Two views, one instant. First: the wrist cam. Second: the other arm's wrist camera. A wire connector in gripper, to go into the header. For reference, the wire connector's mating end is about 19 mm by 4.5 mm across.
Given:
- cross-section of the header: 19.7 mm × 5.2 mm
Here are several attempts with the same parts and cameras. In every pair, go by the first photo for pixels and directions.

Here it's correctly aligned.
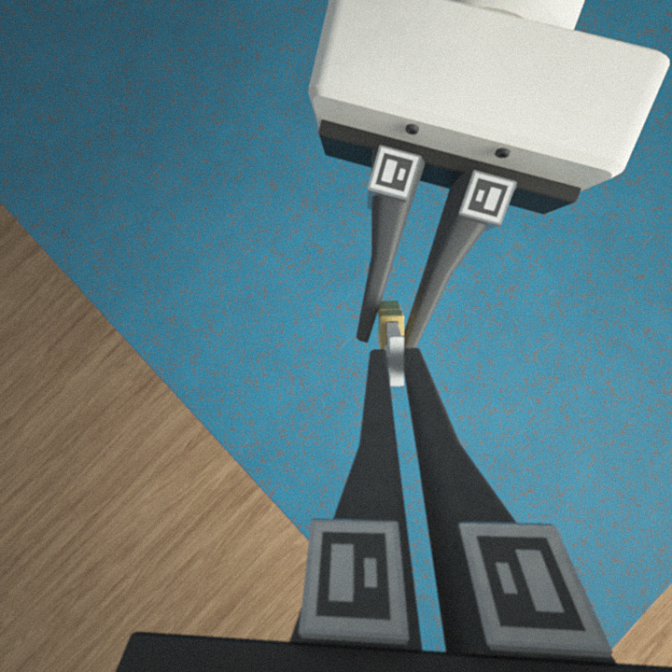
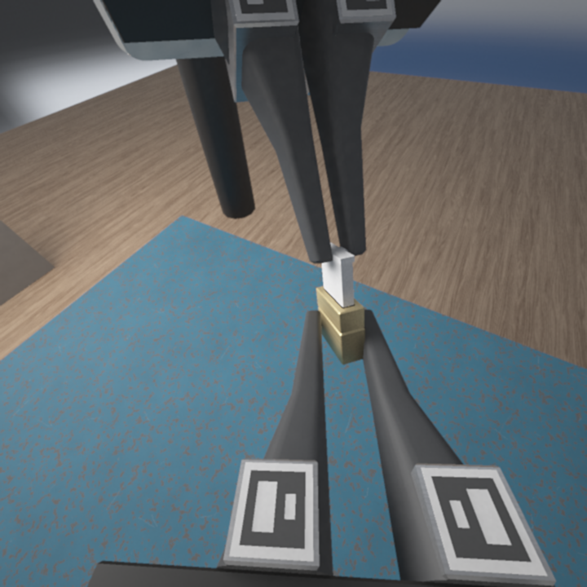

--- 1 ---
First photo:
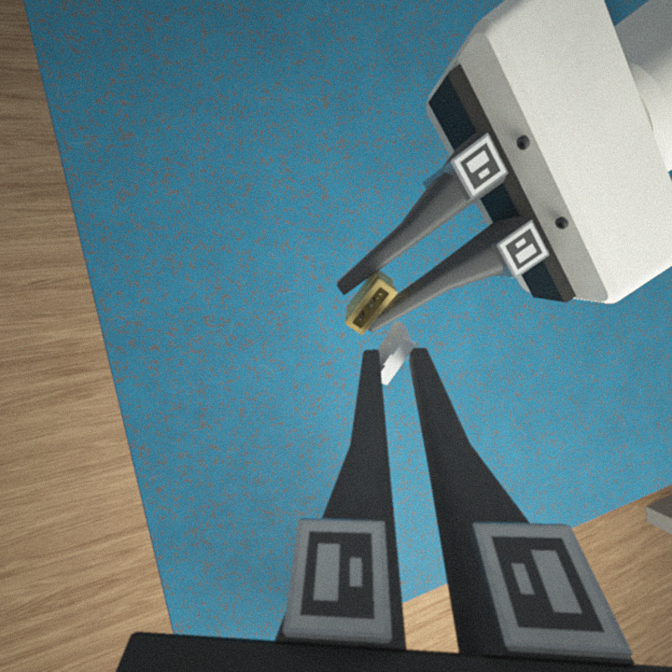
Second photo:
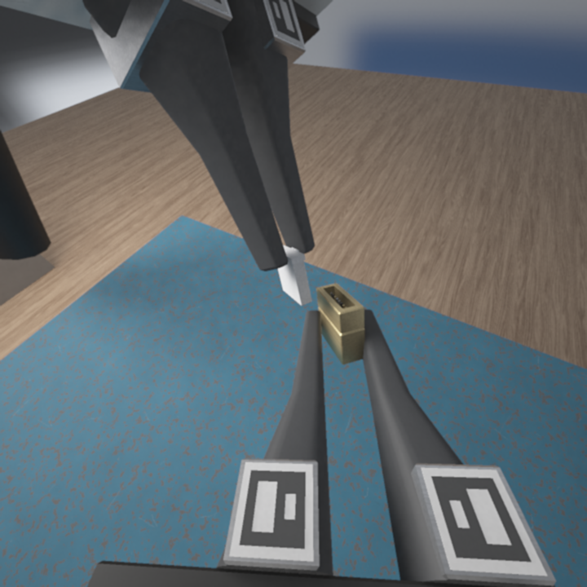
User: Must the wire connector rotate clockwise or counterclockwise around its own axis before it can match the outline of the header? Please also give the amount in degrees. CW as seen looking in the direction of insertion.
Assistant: Clockwise, 8°

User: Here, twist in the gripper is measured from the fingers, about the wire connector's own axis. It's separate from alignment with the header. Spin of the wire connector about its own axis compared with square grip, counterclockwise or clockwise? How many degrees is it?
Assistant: Clockwise, 31°
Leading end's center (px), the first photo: (388,339)
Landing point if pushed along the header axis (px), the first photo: (388,338)

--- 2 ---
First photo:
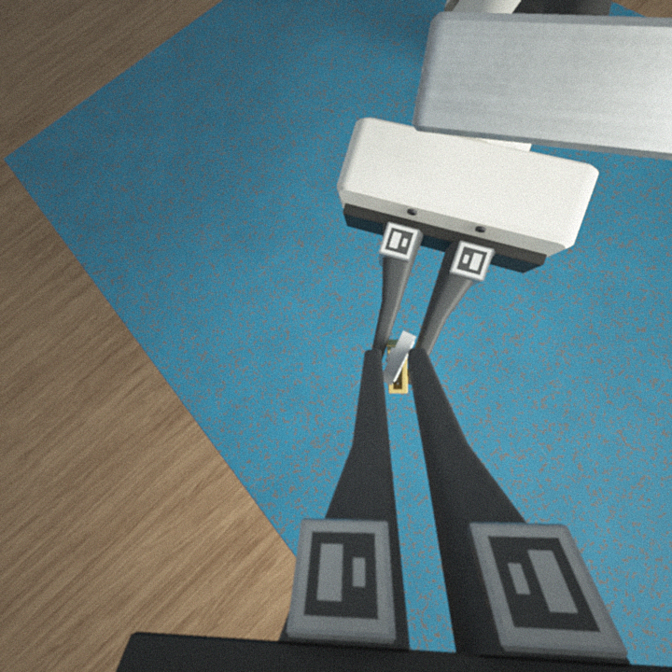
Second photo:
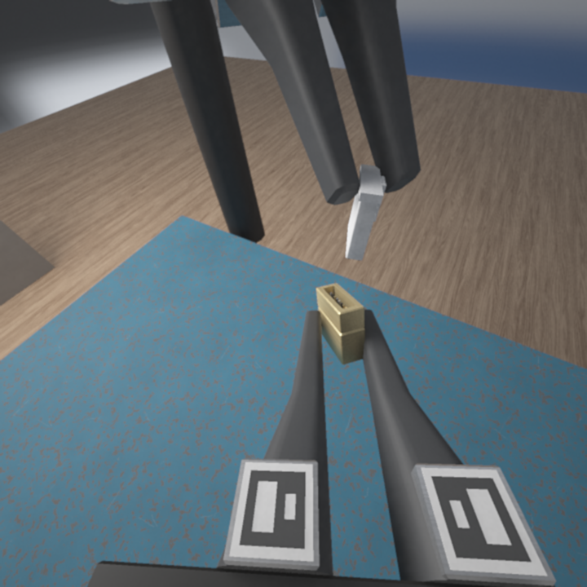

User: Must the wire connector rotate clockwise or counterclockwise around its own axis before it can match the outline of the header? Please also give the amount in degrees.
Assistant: Counterclockwise, 27°

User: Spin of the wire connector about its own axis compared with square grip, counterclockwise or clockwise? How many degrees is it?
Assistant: Clockwise, 29°
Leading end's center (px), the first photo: (399,359)
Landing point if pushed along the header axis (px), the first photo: (396,344)
